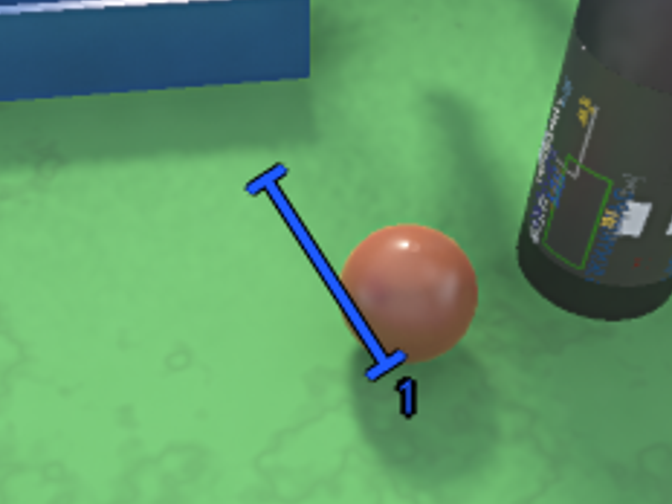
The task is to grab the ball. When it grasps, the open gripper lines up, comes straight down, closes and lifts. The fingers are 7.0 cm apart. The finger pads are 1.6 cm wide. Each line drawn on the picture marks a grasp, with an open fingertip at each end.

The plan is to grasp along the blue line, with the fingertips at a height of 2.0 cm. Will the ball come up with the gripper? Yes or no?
No
